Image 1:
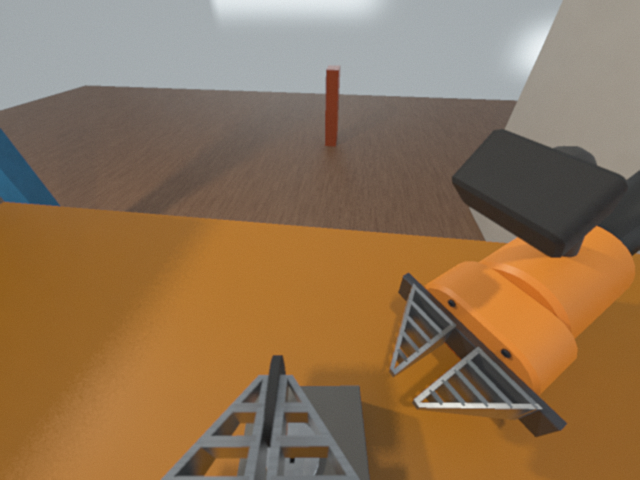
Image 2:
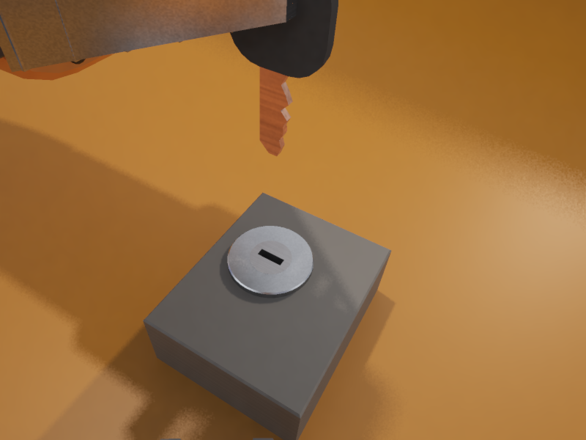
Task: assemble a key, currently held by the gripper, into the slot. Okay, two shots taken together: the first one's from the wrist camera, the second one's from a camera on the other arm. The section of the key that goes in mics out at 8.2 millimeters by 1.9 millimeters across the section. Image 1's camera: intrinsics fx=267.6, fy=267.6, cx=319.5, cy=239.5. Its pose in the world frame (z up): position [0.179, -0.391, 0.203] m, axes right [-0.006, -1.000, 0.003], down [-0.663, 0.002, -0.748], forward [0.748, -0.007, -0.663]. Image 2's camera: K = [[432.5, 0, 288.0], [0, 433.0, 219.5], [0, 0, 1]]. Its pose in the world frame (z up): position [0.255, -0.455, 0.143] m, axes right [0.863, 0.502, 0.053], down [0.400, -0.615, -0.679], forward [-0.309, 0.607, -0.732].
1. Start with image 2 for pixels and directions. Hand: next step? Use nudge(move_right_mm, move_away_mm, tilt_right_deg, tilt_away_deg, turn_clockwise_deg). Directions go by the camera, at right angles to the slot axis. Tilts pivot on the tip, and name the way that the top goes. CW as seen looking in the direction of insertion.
nudge(0.0, -0.1, 0, 0, 0)

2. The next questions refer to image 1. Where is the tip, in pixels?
(285, 428)

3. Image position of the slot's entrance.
(292, 452)

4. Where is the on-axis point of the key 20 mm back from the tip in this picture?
(280, 413)

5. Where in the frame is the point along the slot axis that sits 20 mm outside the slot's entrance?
(289, 443)

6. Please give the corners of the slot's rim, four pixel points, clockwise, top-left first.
(290, 442), (295, 442), (294, 463), (289, 463)

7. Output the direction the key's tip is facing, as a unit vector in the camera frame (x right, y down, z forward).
[0.00, 0.75, 0.67]

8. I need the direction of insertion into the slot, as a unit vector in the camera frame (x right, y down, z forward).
[0.00, 0.75, 0.66]

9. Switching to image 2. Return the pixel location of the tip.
(274, 152)

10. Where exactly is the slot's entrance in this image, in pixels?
(270, 257)

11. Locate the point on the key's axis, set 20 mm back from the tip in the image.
(277, 82)

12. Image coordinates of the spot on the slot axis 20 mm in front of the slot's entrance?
(272, 216)

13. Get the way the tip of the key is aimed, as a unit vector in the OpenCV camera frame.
[-0.05, 0.68, 0.73]

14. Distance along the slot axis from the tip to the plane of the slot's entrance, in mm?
43.9 mm

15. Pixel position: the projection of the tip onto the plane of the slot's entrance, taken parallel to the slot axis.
(270, 256)

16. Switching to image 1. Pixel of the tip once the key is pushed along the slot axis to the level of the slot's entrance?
(292, 452)

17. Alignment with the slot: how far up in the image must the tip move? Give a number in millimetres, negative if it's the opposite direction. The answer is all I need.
0.0
